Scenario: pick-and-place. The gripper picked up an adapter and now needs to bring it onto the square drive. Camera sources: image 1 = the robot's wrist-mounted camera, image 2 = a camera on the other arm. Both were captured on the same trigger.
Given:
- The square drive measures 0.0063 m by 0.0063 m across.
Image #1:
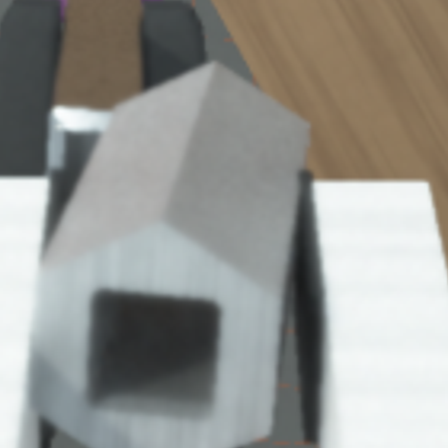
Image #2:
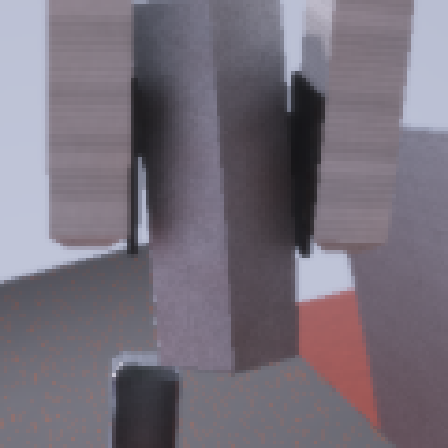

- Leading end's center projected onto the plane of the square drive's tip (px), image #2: (225, 361)
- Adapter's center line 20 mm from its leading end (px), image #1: (177, 273)
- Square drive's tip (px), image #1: (95, 162)
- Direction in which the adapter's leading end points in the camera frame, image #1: [0.17, -0.25, 0.95]
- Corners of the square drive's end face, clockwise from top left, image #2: (118, 350), (173, 352), (175, 367), (117, 365)
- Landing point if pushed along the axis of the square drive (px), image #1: (208, 162)
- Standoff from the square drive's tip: 1.0 mm
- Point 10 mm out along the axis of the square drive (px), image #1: (93, 205)
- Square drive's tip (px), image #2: (146, 358)

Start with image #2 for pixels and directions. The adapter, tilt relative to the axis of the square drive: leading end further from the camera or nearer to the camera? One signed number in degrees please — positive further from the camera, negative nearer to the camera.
3

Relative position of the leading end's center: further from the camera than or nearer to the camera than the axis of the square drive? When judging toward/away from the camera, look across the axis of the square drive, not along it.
Further

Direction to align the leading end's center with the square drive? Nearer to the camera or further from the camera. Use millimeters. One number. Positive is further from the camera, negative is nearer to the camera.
-0.9

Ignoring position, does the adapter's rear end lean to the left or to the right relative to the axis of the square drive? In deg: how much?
Left, 7 degrees

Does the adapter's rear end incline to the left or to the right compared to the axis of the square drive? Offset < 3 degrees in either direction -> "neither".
Left
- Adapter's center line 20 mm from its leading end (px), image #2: (212, 135)
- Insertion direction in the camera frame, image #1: [0.04, -0.22, 0.98]
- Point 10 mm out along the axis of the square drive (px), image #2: (151, 252)
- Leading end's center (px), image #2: (226, 350)
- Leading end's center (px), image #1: (208, 167)
